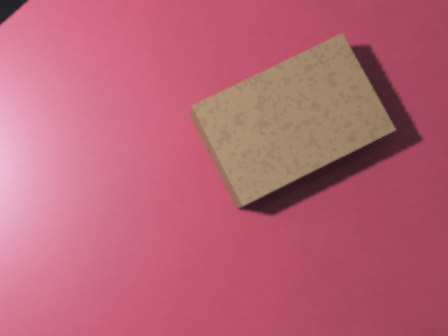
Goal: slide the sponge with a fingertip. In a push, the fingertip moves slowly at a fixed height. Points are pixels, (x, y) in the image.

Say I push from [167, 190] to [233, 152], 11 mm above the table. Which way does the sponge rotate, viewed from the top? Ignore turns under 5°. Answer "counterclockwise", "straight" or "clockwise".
straight

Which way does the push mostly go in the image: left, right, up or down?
right
